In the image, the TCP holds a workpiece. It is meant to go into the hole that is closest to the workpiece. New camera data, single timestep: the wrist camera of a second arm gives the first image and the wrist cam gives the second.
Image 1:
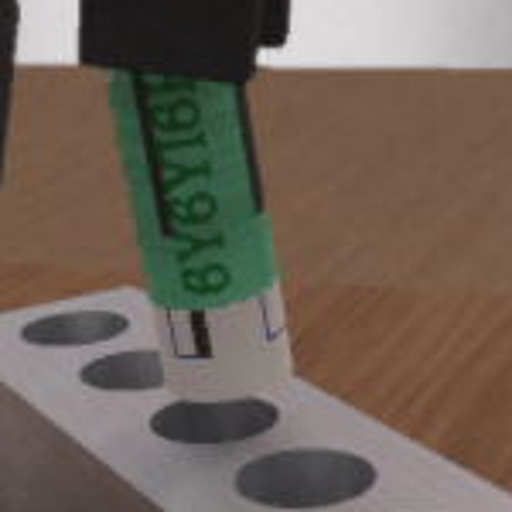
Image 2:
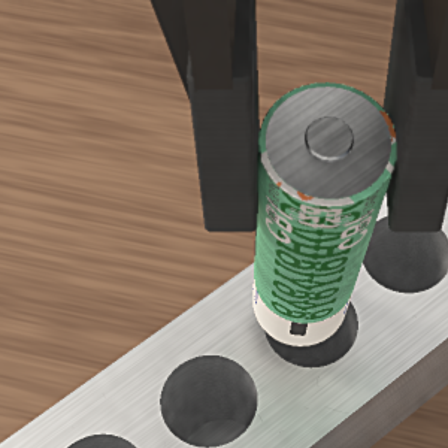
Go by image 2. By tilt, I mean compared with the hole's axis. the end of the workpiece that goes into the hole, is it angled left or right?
left
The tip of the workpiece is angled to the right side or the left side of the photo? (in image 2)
It is angled to the left side.
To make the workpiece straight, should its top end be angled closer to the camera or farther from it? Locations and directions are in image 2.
It should be angled farther from the camera.
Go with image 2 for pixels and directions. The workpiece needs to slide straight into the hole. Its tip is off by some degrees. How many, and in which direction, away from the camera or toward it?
5 degrees, away from the camera.
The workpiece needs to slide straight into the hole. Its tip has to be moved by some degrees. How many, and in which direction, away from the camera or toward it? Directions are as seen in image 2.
5 degrees, toward the camera.
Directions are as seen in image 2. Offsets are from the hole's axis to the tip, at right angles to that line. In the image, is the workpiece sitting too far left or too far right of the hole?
Left
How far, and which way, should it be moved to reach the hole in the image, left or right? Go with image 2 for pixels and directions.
2.8 mm right
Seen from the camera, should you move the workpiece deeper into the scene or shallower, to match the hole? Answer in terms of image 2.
Shallower
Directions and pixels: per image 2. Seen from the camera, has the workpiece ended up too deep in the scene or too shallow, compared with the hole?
Too deep
